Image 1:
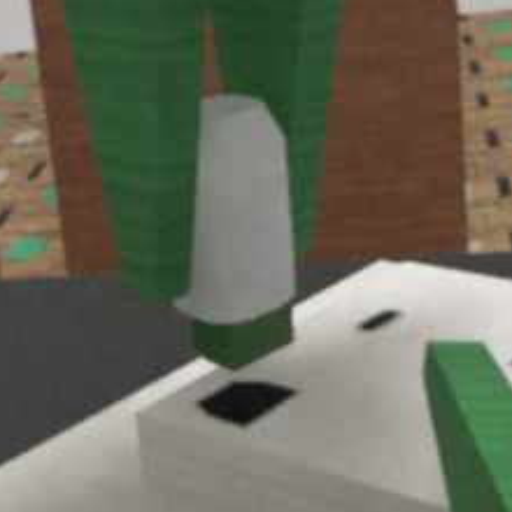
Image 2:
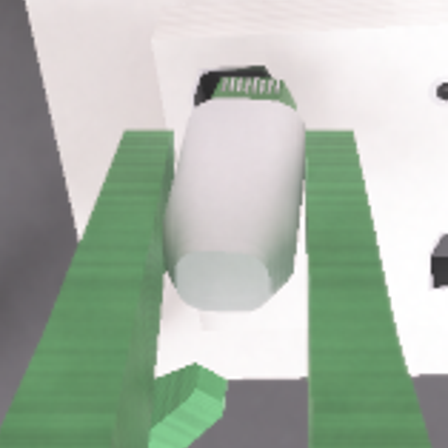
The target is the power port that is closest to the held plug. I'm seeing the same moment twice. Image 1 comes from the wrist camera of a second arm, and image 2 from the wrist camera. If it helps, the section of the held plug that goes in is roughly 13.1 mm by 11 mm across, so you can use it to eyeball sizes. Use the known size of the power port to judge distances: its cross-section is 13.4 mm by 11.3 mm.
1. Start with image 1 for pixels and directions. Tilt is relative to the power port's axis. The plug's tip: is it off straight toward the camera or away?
Away, by 2°.
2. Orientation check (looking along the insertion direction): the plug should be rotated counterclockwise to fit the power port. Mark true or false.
True
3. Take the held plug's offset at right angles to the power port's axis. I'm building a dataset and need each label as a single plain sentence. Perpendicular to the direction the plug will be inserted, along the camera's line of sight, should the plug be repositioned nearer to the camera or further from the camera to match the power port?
It should be repositioned nearer to the camera.
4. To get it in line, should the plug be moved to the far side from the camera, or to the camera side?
To the camera side, 4.7 mm.
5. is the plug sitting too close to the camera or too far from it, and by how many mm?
too far from the camera, 4.7 mm
